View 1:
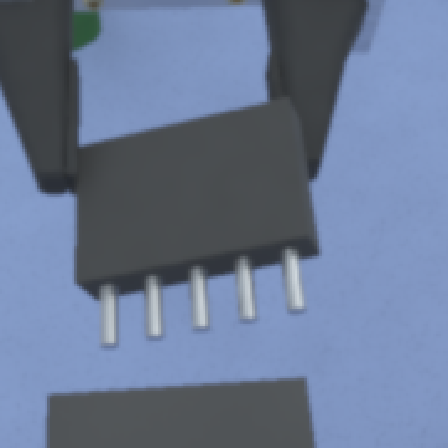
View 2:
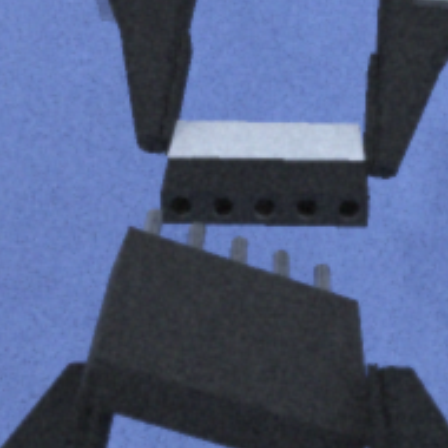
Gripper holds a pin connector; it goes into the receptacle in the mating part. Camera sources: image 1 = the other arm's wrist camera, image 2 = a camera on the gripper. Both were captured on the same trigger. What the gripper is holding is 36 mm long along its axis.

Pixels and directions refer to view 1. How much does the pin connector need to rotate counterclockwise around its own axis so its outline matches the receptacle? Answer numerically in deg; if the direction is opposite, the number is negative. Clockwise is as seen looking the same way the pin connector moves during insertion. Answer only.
21
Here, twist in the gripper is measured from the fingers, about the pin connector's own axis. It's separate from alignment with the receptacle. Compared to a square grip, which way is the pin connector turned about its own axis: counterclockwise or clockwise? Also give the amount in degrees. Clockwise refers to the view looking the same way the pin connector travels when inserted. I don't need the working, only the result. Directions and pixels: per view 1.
21° clockwise
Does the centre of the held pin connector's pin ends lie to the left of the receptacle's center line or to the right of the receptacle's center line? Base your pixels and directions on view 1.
right
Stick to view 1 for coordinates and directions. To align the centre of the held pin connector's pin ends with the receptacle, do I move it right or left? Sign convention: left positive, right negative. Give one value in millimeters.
4.3
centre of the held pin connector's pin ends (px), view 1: (201, 329)
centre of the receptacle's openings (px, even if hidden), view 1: (178, 392)
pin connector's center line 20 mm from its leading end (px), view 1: (193, 214)
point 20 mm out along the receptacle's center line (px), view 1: (171, 268)
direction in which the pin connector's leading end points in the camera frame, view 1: [0.08, 0.78, -0.62]
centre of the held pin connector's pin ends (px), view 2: (239, 243)
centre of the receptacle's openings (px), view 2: (264, 209)
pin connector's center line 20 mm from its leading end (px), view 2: (232, 330)
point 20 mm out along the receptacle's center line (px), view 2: (261, 286)
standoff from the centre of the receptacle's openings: 9.6 mm
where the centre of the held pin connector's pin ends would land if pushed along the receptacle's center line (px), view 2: (242, 209)
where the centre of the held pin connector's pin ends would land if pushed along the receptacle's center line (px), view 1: (205, 391)
